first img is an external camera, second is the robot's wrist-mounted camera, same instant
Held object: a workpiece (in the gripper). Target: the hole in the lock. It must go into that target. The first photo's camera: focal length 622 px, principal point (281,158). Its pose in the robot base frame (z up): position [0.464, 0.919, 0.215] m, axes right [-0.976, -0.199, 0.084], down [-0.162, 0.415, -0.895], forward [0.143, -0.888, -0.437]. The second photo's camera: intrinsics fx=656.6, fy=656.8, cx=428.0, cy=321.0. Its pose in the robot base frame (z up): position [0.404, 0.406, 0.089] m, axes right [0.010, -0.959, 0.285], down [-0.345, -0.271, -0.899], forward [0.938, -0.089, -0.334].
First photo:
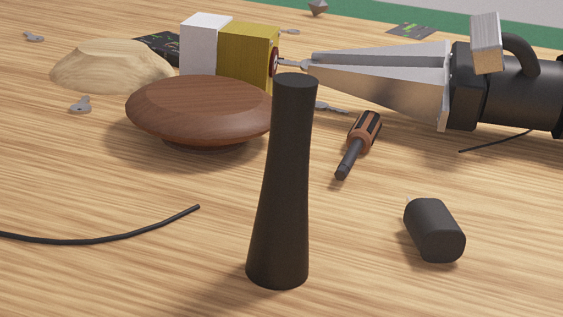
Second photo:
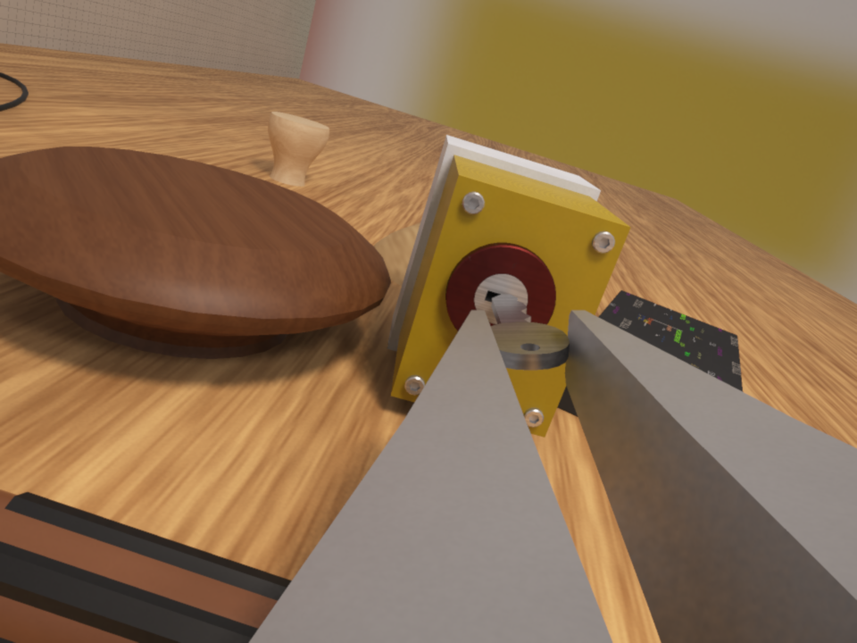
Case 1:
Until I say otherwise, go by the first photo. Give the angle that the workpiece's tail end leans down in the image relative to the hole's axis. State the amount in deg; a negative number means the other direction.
-1

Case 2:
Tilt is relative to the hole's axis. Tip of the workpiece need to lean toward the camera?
No

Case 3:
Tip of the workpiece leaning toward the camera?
Yes

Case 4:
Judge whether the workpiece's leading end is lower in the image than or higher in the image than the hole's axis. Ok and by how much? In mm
higher, 1.1 mm

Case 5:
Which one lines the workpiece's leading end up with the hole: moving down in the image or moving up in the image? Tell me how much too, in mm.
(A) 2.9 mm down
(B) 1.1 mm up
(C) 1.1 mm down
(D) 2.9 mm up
C

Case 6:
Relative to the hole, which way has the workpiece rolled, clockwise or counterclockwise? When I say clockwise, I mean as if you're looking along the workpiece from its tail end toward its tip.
counterclockwise

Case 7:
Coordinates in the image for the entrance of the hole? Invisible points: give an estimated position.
(275,62)

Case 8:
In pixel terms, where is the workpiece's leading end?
(277,61)

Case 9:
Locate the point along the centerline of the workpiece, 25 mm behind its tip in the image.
(304,64)

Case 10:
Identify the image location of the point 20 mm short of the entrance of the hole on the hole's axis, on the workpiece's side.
(296,65)

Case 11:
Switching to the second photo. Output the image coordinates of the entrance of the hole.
(501,299)

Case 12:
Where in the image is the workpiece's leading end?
(505,298)

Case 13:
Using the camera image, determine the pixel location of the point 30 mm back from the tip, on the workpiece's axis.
(524,344)

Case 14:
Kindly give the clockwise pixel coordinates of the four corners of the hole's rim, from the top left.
(487,290), (517,298), (514,308), (484,300)

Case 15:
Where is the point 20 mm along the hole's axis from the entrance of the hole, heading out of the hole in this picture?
(509,326)

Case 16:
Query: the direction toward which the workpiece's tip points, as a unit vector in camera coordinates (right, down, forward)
[-0.03, -0.35, 0.93]

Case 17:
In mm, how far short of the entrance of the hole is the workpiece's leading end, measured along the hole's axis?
1.5 mm

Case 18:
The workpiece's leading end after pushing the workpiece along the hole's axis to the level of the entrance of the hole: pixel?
(504,297)

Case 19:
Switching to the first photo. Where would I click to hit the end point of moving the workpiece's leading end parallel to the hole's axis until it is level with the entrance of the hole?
(275,61)

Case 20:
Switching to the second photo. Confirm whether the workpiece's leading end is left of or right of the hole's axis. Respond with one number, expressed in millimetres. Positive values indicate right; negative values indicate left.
1.1

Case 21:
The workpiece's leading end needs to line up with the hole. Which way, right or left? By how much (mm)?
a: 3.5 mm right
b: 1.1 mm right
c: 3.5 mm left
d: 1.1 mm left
d
